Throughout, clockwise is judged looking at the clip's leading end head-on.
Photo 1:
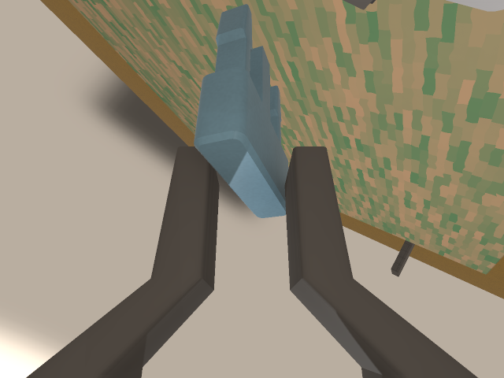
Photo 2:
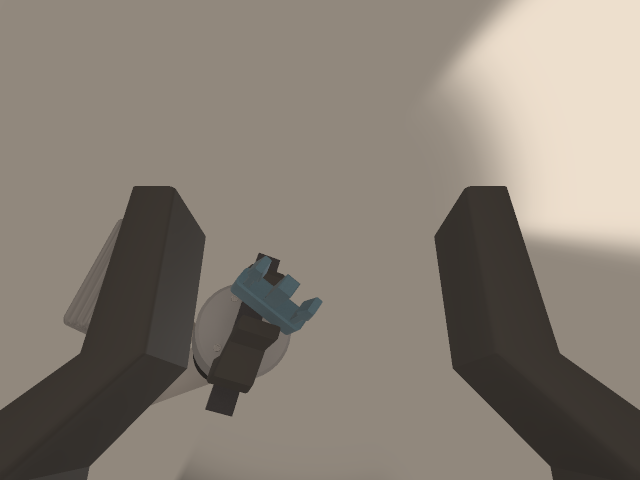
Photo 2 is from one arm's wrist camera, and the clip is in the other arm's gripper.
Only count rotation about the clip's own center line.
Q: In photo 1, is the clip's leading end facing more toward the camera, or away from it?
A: Away

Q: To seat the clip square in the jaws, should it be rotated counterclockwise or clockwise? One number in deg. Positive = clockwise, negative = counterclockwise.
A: -20

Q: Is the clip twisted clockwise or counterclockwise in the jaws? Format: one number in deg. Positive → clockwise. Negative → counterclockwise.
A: 20
